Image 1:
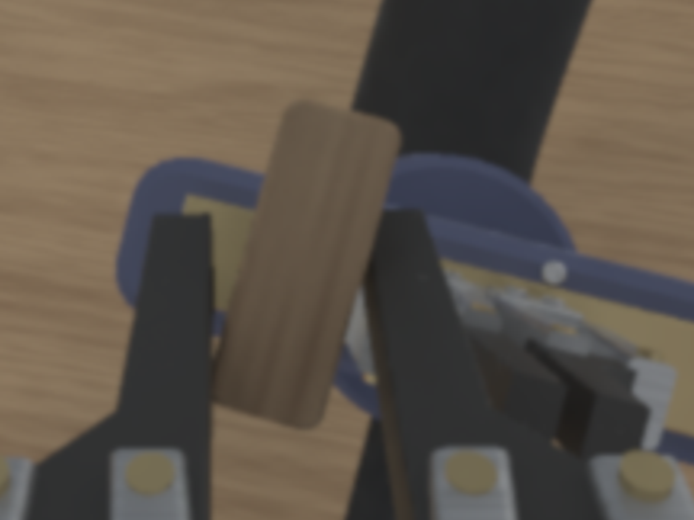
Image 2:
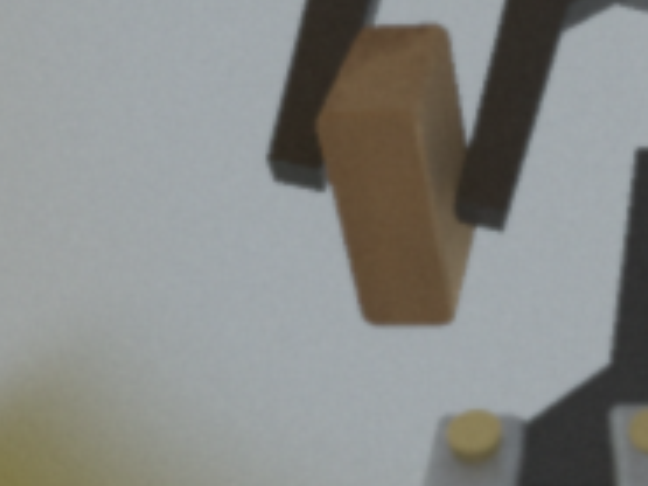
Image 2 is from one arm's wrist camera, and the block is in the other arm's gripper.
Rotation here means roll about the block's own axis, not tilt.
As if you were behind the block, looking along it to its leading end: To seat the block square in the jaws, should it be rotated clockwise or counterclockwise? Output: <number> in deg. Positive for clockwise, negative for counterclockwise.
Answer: -17.0
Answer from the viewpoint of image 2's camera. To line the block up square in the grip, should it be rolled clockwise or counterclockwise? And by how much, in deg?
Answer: Clockwise, 17.0°
